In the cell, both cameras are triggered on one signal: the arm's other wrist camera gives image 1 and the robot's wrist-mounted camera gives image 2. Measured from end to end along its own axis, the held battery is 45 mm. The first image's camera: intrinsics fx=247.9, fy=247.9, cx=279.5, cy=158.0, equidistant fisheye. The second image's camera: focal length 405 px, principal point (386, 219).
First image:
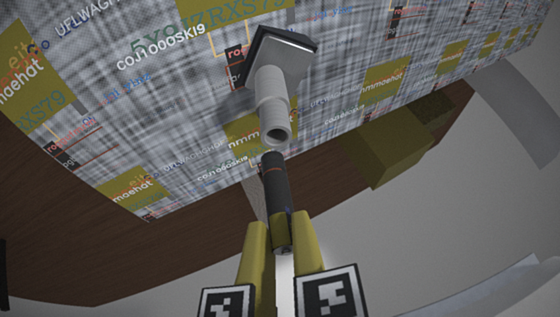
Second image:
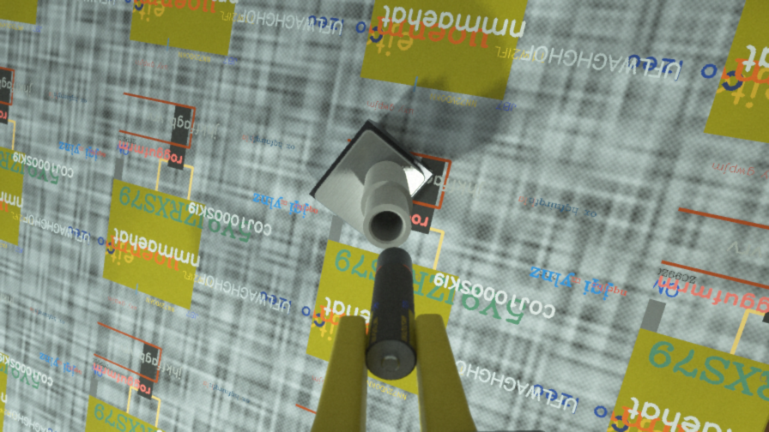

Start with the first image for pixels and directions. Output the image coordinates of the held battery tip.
(272, 158)
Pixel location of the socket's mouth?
(276, 137)
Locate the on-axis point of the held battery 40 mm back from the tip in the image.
(284, 240)
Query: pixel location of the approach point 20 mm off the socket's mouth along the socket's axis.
(280, 167)
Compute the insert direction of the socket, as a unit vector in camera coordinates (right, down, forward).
[-0.09, -0.75, 0.66]
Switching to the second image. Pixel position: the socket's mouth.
(387, 226)
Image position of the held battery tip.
(394, 262)
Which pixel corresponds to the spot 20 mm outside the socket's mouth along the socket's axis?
(387, 251)
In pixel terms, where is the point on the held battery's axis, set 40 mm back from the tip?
(391, 347)
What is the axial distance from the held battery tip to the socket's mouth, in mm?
17.4 mm
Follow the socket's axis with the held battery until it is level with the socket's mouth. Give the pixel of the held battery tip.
(393, 240)
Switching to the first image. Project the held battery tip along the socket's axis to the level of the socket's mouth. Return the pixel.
(269, 132)
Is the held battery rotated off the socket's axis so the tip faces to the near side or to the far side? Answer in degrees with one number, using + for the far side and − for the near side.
1
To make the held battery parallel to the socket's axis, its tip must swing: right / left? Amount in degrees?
Right, 2°
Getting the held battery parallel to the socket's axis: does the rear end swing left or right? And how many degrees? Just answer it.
Left, 2°
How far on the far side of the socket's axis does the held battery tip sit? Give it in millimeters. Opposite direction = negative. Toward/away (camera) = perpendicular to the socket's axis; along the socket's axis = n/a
-4.2
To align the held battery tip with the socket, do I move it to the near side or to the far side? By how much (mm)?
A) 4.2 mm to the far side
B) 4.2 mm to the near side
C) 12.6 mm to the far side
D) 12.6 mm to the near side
A
